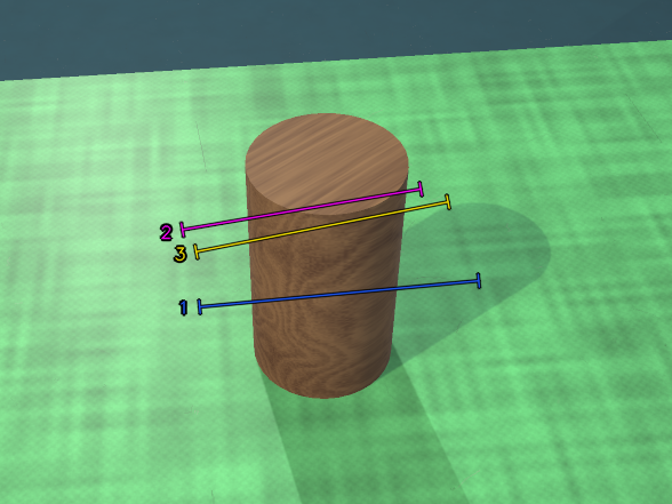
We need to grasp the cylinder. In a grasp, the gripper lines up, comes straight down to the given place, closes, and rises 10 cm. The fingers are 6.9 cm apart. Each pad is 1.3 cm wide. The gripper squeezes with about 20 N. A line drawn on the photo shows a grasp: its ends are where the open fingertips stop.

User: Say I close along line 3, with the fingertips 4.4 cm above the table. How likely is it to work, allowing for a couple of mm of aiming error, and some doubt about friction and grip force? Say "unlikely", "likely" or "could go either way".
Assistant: likely
